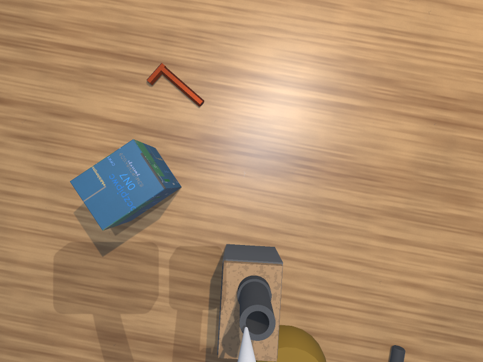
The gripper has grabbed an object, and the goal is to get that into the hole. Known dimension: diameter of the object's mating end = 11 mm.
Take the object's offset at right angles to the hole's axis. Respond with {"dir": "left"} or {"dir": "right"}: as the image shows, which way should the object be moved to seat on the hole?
{"dir": "right"}
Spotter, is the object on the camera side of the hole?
Yes
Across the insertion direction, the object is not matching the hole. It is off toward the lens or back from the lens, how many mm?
Toward the lens, 1 mm.
